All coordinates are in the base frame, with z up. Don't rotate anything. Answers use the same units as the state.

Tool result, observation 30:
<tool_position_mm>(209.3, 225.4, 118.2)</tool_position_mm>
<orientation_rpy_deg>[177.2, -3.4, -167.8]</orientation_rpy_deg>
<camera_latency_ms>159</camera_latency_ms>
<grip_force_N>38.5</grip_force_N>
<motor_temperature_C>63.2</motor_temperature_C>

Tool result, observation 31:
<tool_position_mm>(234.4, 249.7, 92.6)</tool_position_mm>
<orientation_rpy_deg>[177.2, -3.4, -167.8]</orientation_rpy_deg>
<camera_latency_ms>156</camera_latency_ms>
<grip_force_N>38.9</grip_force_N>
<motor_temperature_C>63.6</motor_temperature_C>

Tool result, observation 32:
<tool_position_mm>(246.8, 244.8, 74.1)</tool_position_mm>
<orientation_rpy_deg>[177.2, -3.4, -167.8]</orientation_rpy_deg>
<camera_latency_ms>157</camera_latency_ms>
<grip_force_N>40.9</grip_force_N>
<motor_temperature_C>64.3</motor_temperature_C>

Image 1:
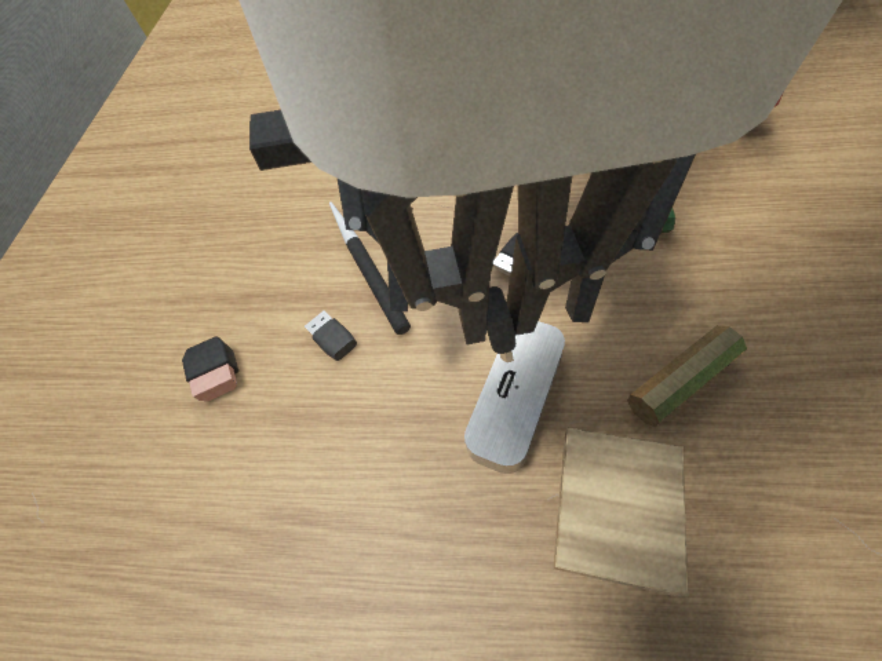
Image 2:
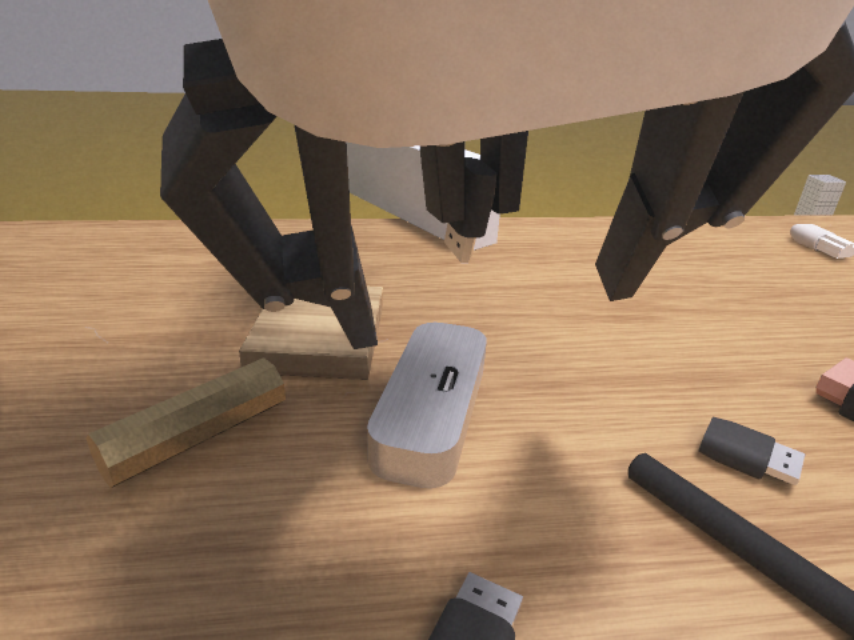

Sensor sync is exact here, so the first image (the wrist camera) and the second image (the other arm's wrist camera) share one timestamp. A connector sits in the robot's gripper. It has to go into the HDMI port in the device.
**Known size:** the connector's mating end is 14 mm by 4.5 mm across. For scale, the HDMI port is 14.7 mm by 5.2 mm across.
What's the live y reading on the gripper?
244.8 mm
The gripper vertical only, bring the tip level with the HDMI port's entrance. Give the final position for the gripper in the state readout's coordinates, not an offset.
(246.8, 244.8, 29.0)
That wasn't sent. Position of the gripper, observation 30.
(209.3, 225.4, 118.2)
